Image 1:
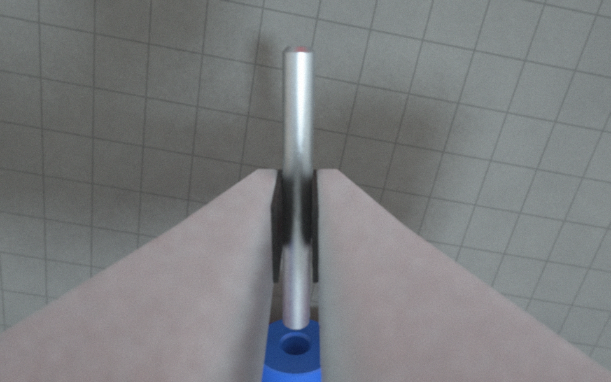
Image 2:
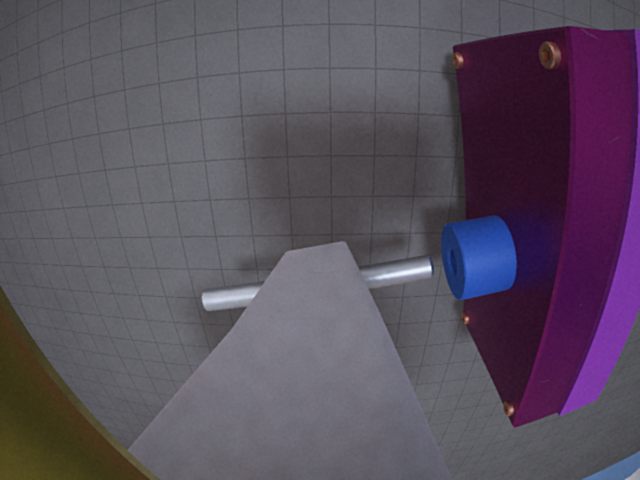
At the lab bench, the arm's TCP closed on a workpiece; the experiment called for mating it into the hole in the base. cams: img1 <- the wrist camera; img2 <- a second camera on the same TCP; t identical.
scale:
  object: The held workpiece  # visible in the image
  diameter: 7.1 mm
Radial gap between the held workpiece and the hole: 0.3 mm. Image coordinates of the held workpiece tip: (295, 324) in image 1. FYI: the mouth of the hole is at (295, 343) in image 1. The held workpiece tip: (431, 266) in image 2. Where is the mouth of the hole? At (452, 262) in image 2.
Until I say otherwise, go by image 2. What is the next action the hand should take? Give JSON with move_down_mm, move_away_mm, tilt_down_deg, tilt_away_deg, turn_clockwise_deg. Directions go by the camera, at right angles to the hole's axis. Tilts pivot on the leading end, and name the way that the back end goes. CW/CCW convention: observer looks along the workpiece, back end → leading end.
{"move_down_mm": 0.0, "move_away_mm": 0.0, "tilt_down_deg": 0, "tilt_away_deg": 0, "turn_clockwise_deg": 0}
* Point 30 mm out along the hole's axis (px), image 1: (296, 244)
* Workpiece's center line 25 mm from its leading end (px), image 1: (296, 239)
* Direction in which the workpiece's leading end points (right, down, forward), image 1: [-0.02, 0.94, 0.35]
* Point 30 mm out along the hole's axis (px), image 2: (352, 280)
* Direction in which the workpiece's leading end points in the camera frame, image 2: [0.98, -0.16, -0.08]
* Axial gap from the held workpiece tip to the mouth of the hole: 6.3 mm
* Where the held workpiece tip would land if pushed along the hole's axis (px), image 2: (452, 262)
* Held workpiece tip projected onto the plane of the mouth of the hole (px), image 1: (295, 343)
